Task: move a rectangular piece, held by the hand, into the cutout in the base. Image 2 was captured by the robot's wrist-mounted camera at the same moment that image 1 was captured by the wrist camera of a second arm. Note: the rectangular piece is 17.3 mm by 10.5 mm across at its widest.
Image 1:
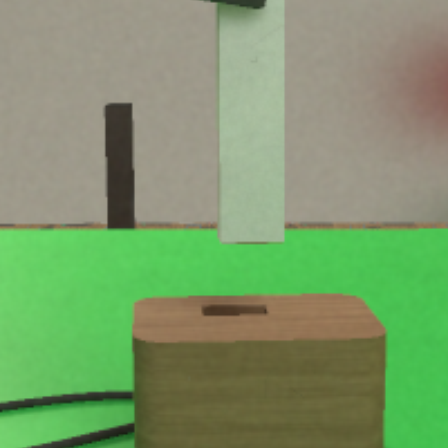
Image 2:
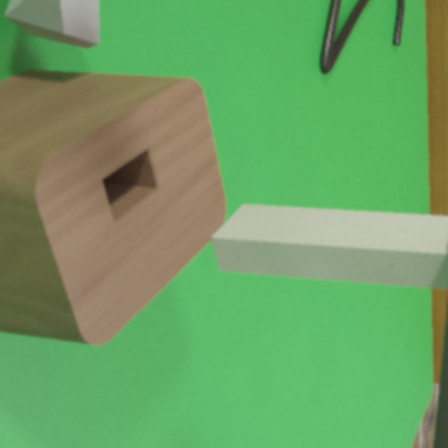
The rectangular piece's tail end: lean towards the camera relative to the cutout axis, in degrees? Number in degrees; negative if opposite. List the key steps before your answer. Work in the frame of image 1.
If it were straight, the rectangular piece would be seen about 79° from end-on
It's seen about 81° from end-on
Its tail end leans 81 - 79 = 2° away from the camera, so its tip points towards the camera
Answer: -2
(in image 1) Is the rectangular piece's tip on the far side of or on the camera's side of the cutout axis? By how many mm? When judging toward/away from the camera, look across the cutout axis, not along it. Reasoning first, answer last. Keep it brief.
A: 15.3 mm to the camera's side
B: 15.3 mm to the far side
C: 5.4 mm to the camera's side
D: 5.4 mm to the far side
Image 1: tip at [250, 241], cutout at [235, 309]
Image 2: tip at [230, 236], cutout at [132, 184]
Let g be the gap along the axis, d the offset away from image 1's camera, and s the offset to the right in image 1
s ≈ 4.4 mm
In image 1 it looks 18.9 mm out along the axis: 0.97 g + 0.24 d = 18.9
In image 2 it looks 11.9 mm across the axis (down is positive): -0.9 d - 0.43 s = 11.9
Solving: g = 23.3 mm, d = -15.3 mm
Answer: A
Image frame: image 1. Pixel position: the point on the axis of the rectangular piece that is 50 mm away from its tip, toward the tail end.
[249, 56]
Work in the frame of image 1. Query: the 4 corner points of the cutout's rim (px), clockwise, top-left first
[202, 305], [264, 304], [268, 314], [204, 315]
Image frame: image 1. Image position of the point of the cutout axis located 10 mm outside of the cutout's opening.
[234, 276]
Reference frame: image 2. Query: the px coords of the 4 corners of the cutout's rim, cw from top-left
[103, 180], [149, 149], [158, 188], [115, 221]
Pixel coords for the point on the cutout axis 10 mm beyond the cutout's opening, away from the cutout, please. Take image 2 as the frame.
[167, 187]
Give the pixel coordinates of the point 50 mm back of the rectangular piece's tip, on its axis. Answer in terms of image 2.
[407, 249]
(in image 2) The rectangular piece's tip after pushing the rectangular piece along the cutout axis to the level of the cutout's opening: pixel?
[153, 229]
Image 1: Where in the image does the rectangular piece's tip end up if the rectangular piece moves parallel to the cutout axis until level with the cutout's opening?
[250, 323]
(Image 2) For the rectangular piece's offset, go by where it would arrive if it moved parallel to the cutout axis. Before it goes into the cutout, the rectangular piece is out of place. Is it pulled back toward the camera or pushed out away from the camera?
Pushed out
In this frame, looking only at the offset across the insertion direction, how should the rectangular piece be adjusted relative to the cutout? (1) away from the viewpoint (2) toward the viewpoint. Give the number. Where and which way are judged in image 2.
2
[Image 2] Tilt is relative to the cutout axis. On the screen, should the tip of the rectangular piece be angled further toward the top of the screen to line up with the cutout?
Yes
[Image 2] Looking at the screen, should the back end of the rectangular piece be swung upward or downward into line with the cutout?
downward
